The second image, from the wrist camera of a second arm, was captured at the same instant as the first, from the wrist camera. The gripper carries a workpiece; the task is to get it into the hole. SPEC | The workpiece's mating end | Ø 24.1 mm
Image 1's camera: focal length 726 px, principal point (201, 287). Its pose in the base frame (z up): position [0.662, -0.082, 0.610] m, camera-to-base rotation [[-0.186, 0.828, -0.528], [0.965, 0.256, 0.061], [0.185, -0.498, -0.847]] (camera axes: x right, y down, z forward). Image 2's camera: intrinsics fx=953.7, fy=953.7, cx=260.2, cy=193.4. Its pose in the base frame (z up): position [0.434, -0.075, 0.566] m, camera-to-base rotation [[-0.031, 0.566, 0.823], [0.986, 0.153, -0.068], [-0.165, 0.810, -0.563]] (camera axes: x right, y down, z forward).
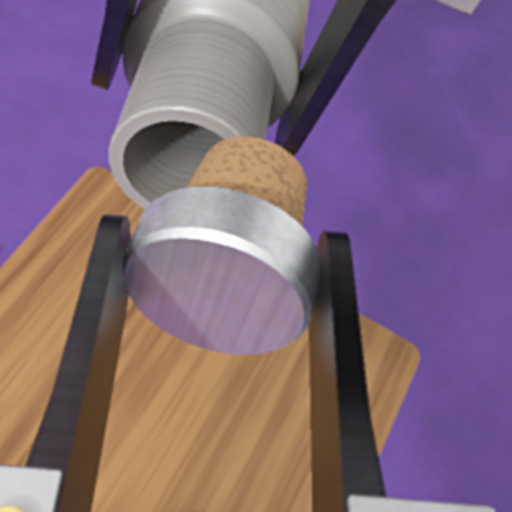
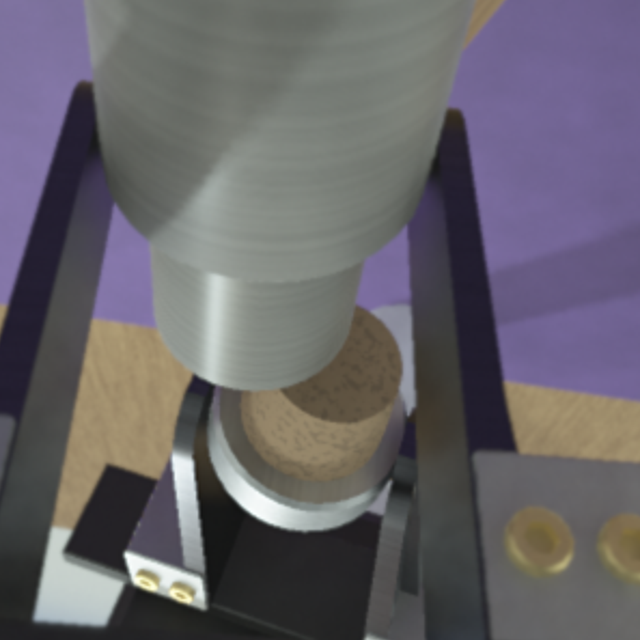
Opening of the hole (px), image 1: (182, 170)
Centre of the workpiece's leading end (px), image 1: (253, 179)
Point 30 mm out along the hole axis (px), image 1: (151, 283)
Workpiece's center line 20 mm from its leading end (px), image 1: (227, 255)
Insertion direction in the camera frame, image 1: [0.16, -0.77, 0.62]
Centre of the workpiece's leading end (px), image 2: (335, 358)
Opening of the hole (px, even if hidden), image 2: (253, 303)
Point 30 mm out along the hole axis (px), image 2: (245, 399)
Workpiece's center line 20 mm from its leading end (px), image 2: (311, 412)
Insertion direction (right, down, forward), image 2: [0.05, -0.66, -0.75]
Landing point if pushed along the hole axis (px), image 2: (338, 348)
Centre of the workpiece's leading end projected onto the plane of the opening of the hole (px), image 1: (255, 169)
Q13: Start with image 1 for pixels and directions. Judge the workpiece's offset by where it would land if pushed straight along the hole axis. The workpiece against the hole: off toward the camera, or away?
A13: toward the camera
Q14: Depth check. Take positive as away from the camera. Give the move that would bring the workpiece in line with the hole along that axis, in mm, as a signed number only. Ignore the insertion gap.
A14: +4.6
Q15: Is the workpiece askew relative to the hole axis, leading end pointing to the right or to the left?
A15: Right
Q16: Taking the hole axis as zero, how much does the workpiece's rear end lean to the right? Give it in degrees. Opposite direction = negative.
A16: -6
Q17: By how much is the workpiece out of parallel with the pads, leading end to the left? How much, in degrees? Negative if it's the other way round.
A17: -11
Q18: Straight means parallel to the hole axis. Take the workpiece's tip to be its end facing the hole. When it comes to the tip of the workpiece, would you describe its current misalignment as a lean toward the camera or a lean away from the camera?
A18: Toward
